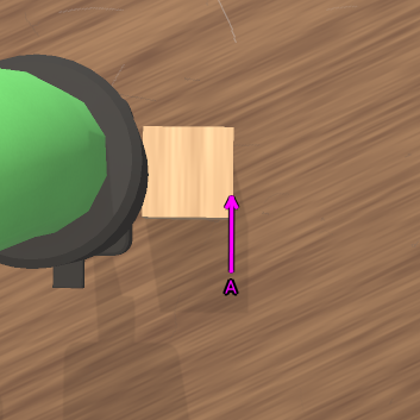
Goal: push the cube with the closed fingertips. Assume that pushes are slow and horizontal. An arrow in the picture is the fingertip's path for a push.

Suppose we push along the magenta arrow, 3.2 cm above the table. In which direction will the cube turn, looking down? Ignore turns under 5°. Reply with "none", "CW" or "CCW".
CCW
